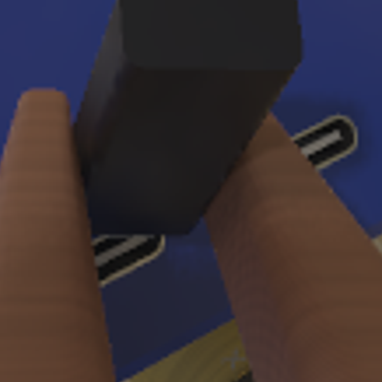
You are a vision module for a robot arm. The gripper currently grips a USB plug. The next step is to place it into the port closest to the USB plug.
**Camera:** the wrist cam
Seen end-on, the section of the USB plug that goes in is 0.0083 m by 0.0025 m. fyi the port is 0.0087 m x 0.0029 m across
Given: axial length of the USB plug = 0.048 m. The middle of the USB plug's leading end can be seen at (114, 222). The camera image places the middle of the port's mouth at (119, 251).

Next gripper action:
Tilt the USB plug's back end 13° toward the bottom of the picture and 17° to the far side, pivoting on its tip. Roll it 27° counterclockwise, as seen from its back end. Move the USB plug 2.5 mm toward the bottom of the picture and 0.7 mm to the far side. Then push it straight in.
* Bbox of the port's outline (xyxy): [78, 220, 160, 282]
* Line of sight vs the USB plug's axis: 17°
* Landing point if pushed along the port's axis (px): (107, 223)
